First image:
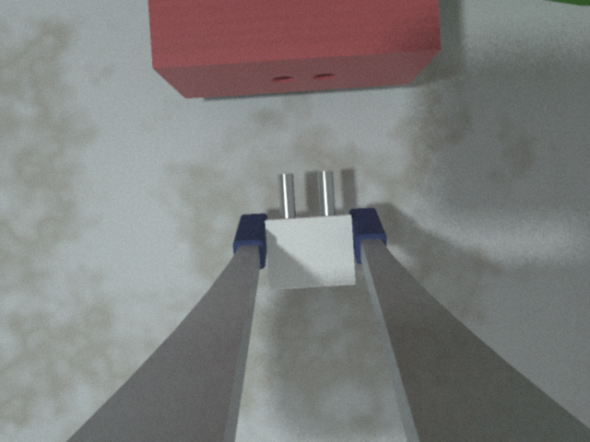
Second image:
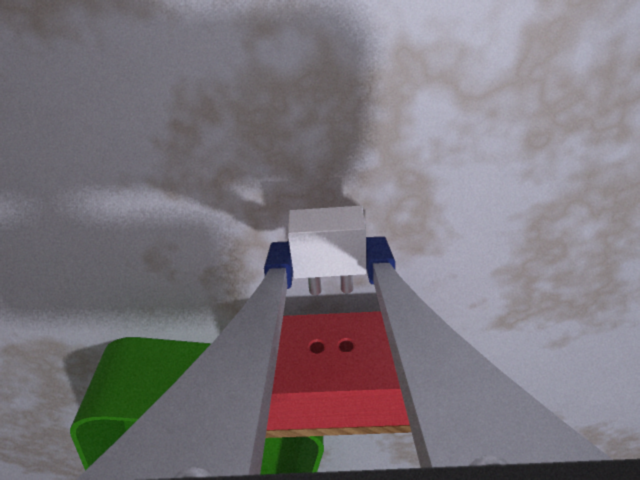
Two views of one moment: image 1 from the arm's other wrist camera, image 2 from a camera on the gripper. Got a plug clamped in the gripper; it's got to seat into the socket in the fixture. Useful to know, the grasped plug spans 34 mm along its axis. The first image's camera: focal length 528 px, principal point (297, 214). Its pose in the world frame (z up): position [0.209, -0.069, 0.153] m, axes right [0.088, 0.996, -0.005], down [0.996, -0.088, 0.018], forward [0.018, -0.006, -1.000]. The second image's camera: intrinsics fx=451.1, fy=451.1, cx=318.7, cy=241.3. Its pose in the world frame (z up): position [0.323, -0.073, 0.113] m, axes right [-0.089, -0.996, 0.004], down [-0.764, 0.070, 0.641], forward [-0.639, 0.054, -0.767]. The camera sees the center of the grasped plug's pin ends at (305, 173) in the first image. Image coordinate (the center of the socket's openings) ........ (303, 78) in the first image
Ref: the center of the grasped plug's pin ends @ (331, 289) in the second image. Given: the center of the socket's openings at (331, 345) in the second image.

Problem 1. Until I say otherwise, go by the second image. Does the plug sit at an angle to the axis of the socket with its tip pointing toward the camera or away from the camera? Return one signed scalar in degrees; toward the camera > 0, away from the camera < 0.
0.0
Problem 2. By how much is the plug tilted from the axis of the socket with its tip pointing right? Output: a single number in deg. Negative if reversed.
0.0
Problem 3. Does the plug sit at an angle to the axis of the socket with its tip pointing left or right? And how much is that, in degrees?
0.0°
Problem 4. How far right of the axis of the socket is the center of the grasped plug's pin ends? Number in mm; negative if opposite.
+1
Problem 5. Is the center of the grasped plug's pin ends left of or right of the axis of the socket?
Right
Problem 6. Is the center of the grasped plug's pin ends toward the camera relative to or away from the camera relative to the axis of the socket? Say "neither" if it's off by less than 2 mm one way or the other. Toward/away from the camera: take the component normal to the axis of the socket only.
Away
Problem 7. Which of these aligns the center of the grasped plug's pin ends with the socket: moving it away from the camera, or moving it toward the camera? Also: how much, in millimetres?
Toward, 5 mm
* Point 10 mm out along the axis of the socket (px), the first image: (306, 112)
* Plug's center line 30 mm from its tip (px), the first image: (311, 272)
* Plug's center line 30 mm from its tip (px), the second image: (326, 227)
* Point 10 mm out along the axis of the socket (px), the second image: (330, 330)
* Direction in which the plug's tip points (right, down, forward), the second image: [0.06, 0.77, 0.64]
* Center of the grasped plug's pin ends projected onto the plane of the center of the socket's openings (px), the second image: (334, 335)
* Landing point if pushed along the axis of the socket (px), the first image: (299, 82)
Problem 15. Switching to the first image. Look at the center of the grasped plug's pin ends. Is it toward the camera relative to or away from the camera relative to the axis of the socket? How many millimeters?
Away, 5 mm
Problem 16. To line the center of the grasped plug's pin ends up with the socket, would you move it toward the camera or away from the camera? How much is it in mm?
Toward, 5 mm
